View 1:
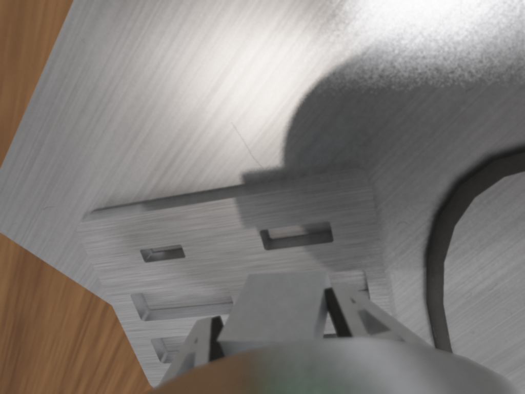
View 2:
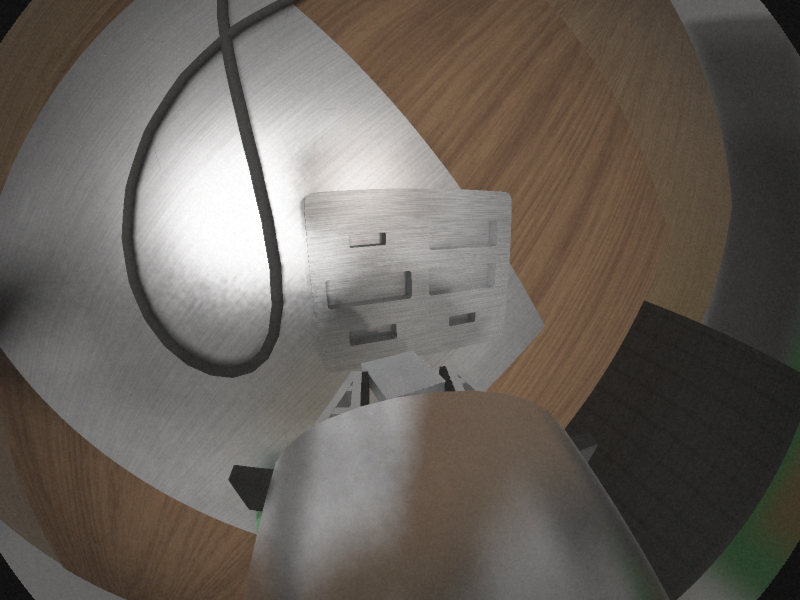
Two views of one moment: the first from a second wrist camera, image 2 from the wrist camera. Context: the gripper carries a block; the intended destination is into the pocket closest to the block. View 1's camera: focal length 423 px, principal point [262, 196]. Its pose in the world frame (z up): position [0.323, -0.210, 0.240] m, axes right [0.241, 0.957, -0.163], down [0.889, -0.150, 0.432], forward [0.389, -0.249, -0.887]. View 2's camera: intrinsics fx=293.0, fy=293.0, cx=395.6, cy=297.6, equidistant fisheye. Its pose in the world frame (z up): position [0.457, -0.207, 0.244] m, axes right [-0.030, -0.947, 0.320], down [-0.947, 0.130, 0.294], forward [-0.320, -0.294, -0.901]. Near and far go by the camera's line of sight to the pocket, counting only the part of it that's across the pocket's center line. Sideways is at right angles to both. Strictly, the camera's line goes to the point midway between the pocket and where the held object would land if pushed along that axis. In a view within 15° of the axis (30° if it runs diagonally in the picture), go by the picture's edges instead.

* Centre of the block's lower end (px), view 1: [289, 282]
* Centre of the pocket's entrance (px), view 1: [296, 236]
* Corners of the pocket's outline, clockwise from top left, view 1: [259, 230], [329, 220], [334, 242], [264, 250]
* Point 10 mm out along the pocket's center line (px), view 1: [293, 252]
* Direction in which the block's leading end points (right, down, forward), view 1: [0.26, -0.44, 0.86]
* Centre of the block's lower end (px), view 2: [388, 363]
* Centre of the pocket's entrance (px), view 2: [373, 334]
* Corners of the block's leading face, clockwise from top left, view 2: [361, 363], [412, 350], [412, 364], [362, 377]
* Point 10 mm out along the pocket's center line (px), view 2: [378, 343]
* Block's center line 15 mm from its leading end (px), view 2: [404, 382]
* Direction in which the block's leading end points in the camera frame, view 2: [-0.42, -0.28, 0.86]
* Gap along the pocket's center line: 27.4 mm
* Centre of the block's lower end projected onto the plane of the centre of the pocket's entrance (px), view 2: [371, 337]
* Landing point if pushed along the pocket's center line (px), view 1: [297, 233]
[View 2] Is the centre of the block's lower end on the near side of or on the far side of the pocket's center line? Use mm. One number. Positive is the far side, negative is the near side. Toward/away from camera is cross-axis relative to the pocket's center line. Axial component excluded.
+0.6
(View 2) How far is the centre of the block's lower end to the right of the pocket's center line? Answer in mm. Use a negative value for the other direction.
-1.2
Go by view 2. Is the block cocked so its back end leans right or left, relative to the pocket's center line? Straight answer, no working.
Right
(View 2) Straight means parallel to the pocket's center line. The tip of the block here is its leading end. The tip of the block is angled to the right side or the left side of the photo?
It is angled to the left side.
